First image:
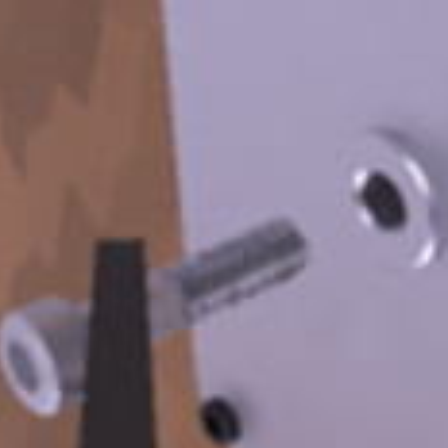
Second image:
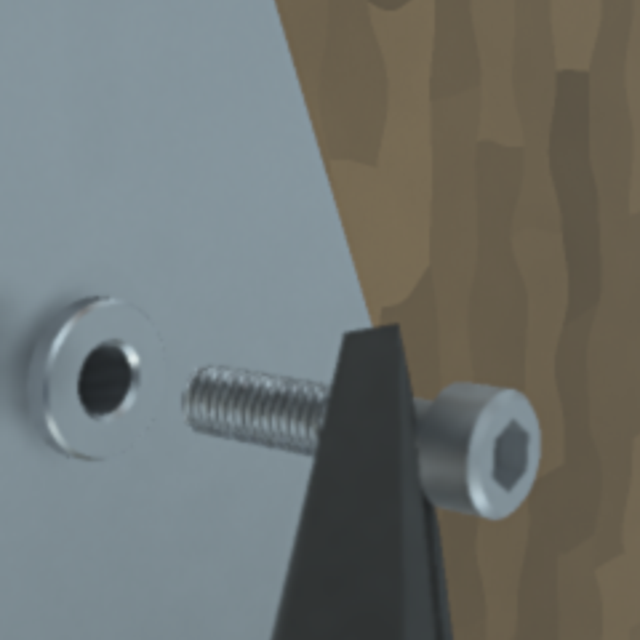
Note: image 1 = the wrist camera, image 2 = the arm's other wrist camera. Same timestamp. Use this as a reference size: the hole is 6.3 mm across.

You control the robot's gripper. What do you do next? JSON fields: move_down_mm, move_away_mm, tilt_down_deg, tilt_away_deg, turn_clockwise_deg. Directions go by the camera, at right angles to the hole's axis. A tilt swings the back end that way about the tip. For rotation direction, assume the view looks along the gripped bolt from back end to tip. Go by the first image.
{"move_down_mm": 0.0, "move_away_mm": 0.0, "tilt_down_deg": 0, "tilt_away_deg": 0, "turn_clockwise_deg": 0}
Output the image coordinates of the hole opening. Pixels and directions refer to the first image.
(379, 204)
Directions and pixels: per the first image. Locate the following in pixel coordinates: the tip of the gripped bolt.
(291, 244)
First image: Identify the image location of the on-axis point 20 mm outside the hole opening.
(222, 275)
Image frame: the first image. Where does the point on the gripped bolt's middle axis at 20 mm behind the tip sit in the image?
(120, 322)
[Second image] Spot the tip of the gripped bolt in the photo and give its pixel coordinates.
(204, 398)
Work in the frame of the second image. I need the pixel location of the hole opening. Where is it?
(109, 380)
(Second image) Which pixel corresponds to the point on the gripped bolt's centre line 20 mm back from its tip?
(395, 434)
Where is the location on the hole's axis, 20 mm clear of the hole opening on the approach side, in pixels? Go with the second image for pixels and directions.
(279, 412)
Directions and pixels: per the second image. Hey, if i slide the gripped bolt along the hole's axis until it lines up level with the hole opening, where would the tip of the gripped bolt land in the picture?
(109, 380)
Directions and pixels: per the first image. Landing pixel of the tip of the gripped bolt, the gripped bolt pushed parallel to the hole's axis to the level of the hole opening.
(379, 204)
